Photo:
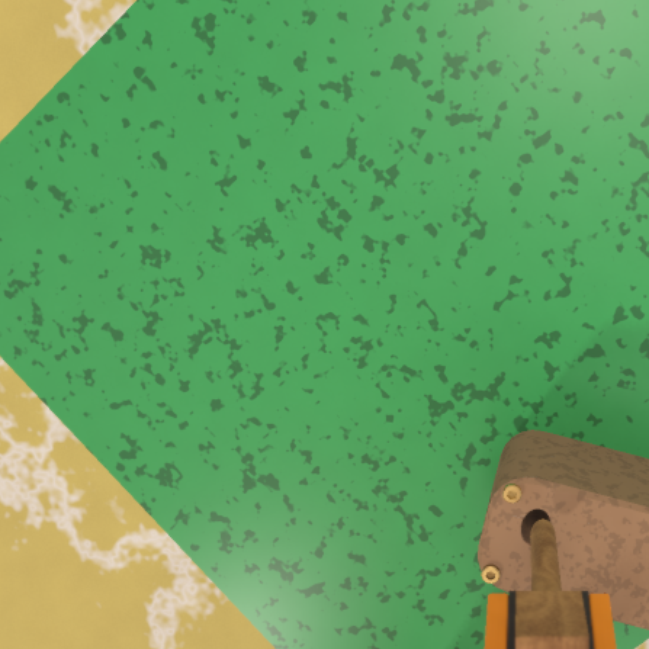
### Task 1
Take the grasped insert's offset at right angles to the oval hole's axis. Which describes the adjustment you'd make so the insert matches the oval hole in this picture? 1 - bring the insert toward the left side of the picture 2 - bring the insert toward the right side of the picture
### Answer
1
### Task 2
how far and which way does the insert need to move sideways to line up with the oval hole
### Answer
2.1 mm left
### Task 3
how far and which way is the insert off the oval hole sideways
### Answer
2.1 mm right
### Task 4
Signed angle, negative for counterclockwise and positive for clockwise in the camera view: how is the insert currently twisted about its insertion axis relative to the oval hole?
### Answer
-15°
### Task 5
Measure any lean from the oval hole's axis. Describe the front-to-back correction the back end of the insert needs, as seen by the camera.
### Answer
Leaning away from the camera
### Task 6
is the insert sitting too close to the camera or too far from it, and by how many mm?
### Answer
too close to the camera, 1.6 mm
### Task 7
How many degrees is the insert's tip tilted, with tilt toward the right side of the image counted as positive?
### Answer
-3°
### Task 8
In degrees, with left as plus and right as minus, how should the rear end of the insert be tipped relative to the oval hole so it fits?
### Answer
+3°
